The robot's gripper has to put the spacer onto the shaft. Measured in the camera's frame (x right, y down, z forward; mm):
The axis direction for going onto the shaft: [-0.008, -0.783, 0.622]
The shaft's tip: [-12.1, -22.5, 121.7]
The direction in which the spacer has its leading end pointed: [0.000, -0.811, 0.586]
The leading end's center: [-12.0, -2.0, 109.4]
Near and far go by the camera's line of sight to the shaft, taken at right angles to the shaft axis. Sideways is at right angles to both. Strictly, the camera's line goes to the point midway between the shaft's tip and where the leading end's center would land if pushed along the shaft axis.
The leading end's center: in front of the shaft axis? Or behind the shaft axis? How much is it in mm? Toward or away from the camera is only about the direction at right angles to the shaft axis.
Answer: behind, 3.1 mm

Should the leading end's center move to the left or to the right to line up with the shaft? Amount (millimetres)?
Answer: left, 0.3 mm

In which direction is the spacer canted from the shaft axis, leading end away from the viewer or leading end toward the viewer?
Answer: toward
